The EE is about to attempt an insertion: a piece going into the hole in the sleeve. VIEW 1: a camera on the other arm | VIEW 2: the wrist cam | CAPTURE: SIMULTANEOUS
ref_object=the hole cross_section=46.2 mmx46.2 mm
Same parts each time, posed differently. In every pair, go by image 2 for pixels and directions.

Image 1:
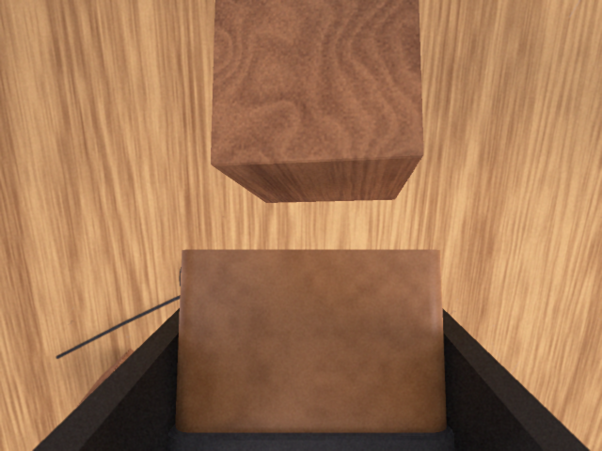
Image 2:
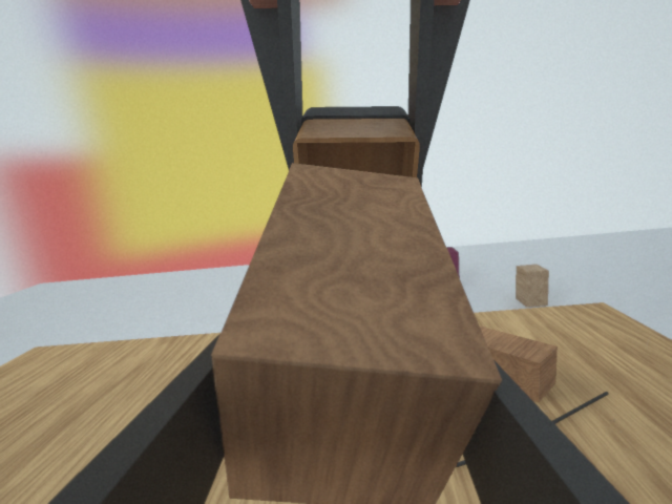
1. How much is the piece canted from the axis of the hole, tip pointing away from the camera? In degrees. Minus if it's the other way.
0

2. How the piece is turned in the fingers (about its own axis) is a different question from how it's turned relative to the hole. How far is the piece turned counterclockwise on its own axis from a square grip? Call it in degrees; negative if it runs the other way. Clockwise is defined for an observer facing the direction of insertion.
-6

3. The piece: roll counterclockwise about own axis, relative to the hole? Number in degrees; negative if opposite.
-7

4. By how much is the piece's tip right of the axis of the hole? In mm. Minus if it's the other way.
-3

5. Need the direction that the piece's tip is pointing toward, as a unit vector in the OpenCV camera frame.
[0.01, -0.55, 0.84]

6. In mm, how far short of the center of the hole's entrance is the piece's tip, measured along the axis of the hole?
19 mm

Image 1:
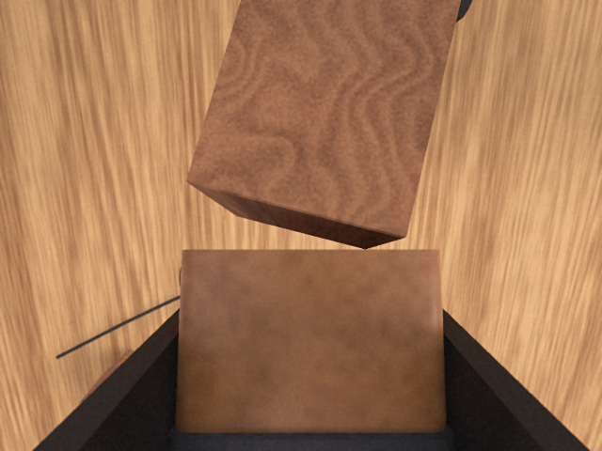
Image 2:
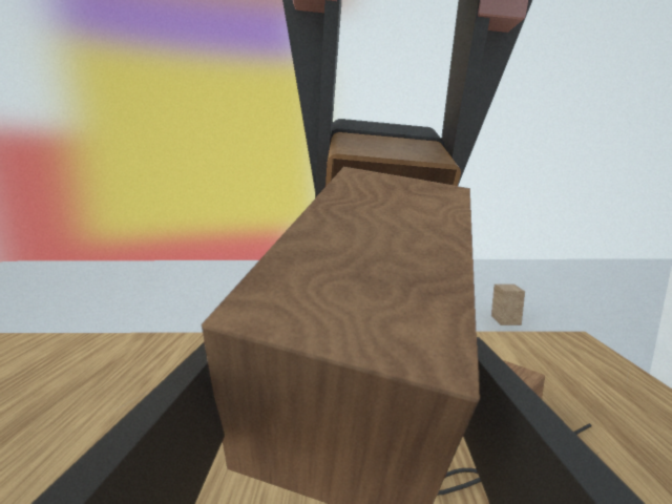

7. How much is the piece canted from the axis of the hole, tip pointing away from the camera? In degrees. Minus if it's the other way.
4

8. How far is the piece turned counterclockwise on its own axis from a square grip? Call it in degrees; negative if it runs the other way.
-4

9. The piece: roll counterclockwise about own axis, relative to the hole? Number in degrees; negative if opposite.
0

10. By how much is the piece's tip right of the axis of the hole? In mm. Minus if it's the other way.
3

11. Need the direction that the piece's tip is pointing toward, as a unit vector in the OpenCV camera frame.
[0.26, -0.51, 0.82]

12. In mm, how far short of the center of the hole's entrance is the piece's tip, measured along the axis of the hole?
8 mm
